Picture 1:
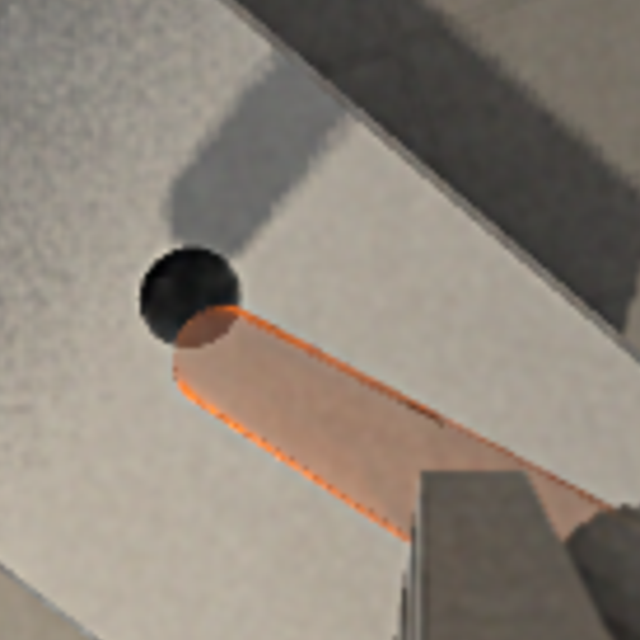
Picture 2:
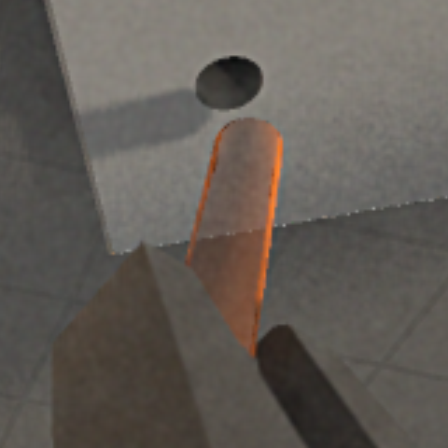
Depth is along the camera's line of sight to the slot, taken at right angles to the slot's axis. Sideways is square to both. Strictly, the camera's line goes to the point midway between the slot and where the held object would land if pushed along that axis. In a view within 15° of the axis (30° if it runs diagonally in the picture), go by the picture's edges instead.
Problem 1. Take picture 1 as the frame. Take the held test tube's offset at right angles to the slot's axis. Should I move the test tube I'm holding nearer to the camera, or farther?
I should move it nearer.
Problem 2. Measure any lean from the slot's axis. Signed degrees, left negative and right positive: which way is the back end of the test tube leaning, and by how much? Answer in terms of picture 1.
+16°
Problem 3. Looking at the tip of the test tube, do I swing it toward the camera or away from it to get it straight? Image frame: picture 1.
Away
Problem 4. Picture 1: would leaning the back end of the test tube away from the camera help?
no
